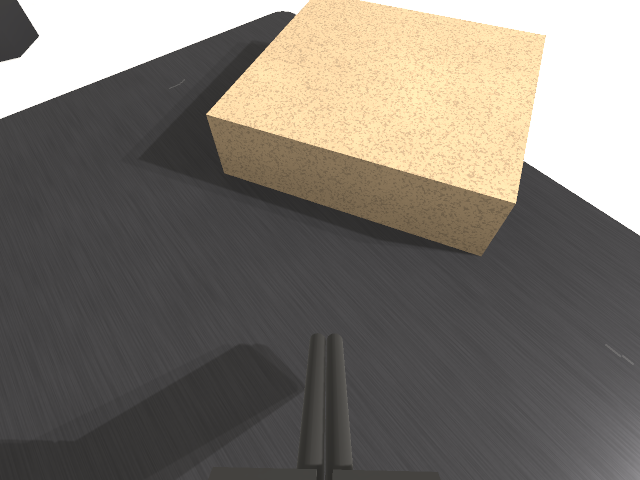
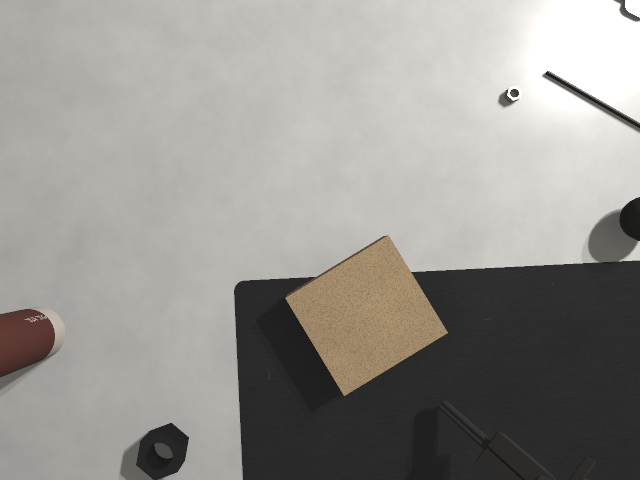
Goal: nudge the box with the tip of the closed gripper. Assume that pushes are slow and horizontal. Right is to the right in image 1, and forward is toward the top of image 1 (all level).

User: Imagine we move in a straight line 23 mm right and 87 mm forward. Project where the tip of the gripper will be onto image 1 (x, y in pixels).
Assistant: [379, 142]

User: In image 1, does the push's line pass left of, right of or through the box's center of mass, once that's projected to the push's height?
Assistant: Through it

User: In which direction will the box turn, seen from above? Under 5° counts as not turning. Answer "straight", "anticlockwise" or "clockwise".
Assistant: straight

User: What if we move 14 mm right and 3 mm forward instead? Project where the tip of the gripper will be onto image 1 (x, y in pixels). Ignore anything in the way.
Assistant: [374, 348]
